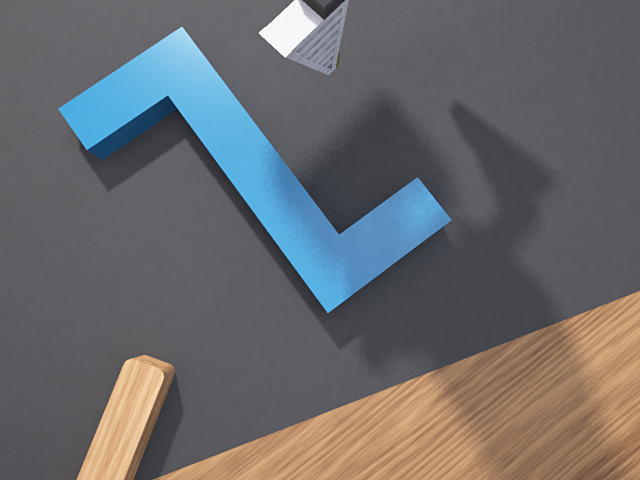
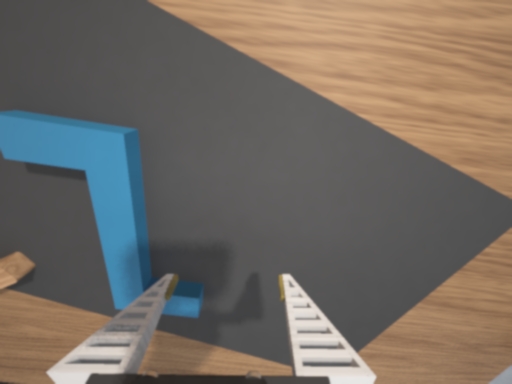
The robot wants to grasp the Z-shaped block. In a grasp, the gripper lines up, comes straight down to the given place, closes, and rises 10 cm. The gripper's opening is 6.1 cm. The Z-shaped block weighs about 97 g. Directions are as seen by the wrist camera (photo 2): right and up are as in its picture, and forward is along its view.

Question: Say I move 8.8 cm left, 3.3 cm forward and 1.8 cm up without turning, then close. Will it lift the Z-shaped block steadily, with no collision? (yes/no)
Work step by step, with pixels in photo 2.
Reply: Open fingertips: (79, 235) and (158, 235)
Their height above the table: 1.0 cm
Way in: clear.
The fingers overlap it by 0.6 cm from their tips.
Width at the pads: 2.7 cm
Once gripped, the pads press on it about 10° from head-on.
Weight: about 97 g
Center of mass: (124, 234), 0.1 cm horizontally from the middle of where it's gripped
The pads can hold that.
Answer: yes
